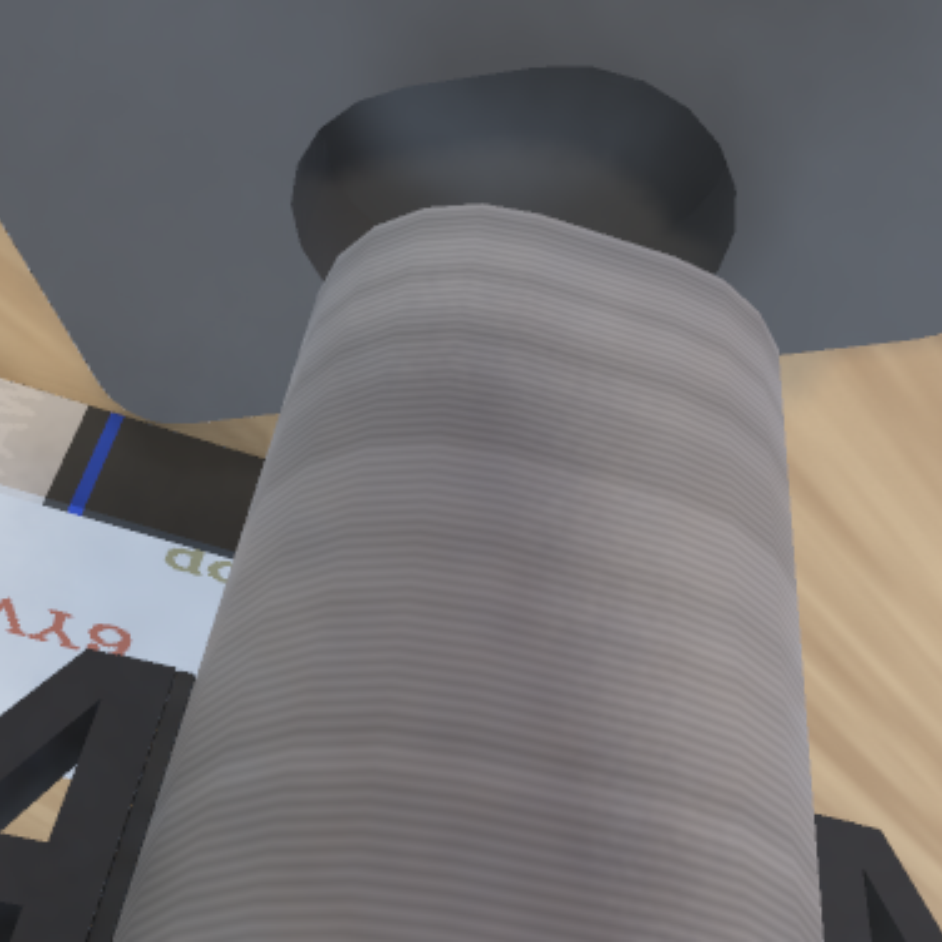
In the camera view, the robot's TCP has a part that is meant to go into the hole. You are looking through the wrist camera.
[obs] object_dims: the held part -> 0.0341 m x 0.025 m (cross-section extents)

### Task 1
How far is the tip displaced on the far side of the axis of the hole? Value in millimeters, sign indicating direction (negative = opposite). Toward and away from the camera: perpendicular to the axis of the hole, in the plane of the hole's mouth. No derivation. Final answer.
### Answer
3.7
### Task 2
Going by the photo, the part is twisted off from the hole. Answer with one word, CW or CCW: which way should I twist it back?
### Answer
CCW
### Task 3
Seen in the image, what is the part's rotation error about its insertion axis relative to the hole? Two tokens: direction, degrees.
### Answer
clockwise 31
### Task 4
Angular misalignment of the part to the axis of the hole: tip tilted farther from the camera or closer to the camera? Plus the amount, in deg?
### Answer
0 degrees
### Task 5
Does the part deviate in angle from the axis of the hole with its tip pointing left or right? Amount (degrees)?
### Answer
0 degrees
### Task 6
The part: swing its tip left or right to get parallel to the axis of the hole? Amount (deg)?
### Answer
0 degrees
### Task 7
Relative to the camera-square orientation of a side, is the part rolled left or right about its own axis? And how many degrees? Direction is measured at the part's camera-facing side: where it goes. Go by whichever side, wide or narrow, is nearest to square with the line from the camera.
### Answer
Right, 14 degrees
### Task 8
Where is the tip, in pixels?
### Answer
(549, 363)
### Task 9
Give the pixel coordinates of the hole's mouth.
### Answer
(513, 218)
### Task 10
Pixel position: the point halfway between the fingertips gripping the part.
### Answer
(495, 768)
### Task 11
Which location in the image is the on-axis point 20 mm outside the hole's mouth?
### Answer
(484, 400)
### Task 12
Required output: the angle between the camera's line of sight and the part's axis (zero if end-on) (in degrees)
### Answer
43 degrees
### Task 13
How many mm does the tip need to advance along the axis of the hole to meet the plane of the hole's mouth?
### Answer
11.7 mm
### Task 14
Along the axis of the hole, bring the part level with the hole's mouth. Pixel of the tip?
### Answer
(560, 262)
